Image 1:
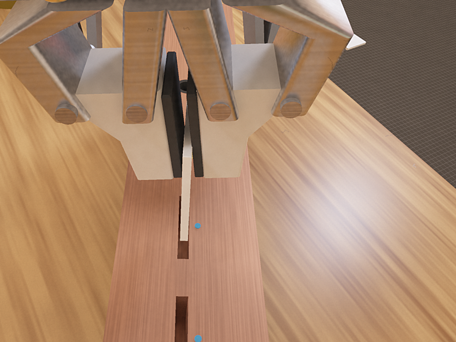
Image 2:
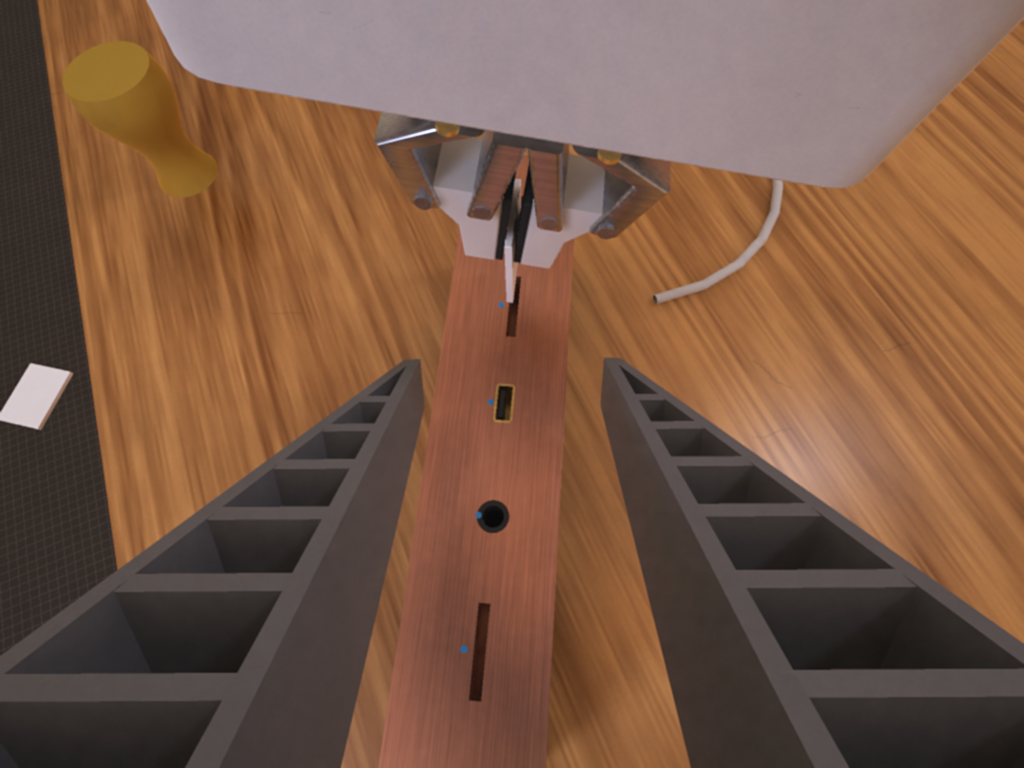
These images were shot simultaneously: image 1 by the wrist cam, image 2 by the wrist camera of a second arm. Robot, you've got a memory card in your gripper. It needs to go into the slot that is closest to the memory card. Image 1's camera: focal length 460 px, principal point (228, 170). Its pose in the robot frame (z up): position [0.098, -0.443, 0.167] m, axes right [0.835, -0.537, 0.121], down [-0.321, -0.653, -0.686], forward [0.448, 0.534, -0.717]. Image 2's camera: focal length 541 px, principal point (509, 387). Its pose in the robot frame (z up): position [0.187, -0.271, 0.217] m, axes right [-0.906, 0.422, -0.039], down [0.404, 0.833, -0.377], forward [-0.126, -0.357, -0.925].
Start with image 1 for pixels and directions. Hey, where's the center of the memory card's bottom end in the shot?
(185, 208)
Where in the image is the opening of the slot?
(183, 225)
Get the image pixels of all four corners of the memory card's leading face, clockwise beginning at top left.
(184, 179), (190, 180), (187, 241), (180, 241)
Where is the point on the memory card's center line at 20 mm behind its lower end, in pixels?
(187, 159)
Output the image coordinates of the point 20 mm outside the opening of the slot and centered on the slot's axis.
(187, 185)
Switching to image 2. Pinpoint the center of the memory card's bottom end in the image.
(513, 271)
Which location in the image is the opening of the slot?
(513, 305)
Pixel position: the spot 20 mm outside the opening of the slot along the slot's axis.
(511, 274)
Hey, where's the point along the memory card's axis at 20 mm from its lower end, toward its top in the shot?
(513, 236)
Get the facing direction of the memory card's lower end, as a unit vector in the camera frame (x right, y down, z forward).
[0.01, 0.34, 0.94]
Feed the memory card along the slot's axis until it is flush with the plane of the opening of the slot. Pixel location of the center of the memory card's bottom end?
(515, 294)
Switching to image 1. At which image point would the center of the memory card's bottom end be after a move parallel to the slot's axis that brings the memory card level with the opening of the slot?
(183, 237)
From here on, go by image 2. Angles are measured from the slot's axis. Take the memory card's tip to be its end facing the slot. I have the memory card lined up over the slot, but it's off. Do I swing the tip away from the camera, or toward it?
Toward the camera.
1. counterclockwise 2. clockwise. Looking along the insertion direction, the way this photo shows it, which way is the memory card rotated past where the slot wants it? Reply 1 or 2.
2
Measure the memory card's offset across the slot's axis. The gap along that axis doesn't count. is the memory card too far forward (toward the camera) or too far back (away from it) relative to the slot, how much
too far back, 4.6 mm
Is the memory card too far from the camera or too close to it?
Too far from the camera, by 4.6 mm.
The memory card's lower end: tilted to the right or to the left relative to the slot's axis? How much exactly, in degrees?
left, 1°
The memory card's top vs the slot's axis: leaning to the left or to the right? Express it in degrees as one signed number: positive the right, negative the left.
1
